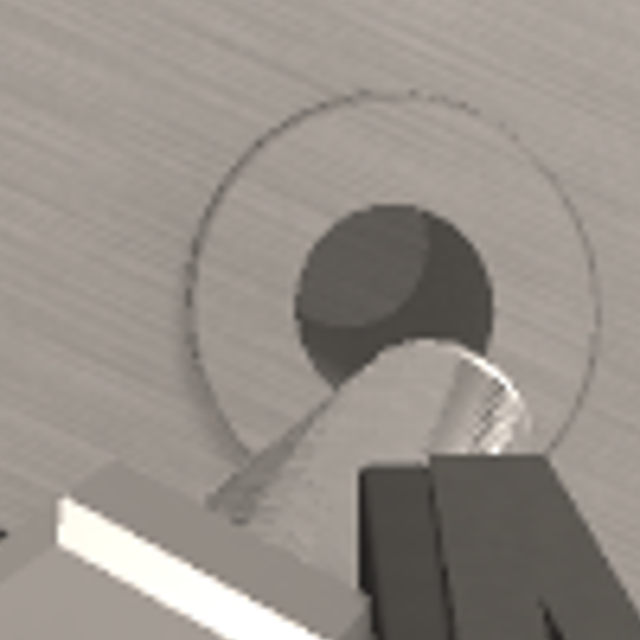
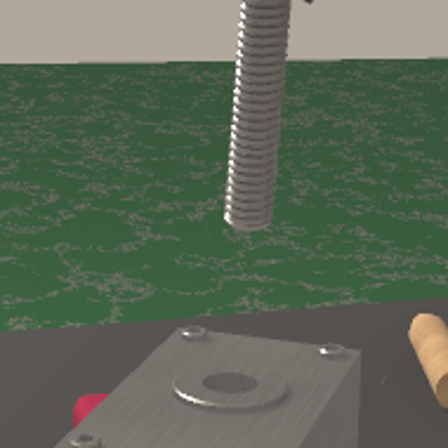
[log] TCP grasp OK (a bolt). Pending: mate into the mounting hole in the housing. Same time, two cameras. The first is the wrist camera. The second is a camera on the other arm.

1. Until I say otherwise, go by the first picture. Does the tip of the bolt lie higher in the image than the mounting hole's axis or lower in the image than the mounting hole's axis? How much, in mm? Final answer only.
Lower, 2.5 mm
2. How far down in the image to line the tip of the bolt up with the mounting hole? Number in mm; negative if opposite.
-2.5
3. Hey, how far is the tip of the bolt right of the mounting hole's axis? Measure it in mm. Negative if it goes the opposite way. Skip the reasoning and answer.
-1.0
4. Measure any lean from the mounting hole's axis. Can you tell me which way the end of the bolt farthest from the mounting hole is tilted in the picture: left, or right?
Left
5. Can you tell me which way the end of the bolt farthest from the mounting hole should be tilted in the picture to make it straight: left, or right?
Right
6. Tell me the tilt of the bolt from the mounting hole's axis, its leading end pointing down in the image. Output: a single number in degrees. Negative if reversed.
-1
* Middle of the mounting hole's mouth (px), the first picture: (394, 307)
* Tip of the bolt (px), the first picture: (436, 446)
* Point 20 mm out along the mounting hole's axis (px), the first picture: (427, 351)
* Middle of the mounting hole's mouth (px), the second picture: (230, 382)
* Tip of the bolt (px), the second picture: (247, 219)
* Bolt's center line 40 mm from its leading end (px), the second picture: (263, 38)
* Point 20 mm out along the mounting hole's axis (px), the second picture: (232, 289)
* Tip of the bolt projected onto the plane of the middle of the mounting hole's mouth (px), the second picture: (243, 384)
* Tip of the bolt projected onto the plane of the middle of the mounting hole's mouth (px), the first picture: (377, 353)
